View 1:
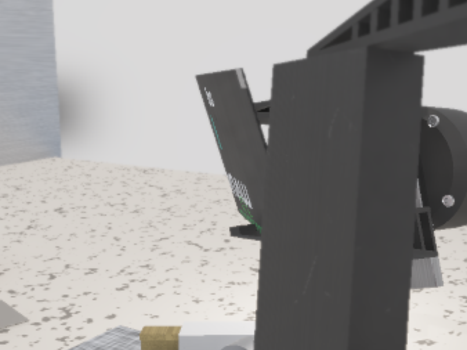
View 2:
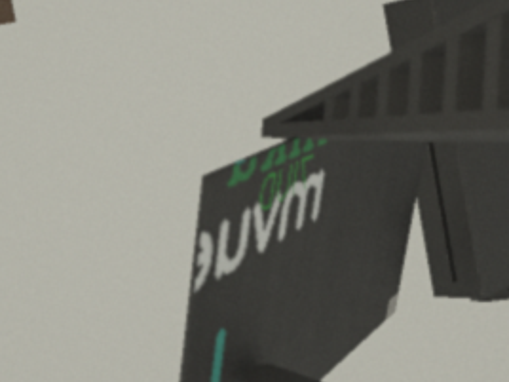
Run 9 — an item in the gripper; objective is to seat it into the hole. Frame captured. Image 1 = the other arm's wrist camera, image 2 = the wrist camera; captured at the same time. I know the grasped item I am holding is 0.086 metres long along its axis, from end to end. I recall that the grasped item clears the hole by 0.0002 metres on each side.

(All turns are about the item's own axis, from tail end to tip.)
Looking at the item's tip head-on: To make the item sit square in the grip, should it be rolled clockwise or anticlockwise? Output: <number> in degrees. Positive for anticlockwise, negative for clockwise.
-13.0
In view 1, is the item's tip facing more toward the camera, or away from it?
toward
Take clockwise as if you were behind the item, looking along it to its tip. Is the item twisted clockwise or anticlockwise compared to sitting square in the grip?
clockwise
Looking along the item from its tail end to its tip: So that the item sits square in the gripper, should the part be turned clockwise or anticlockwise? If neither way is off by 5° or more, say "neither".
anticlockwise
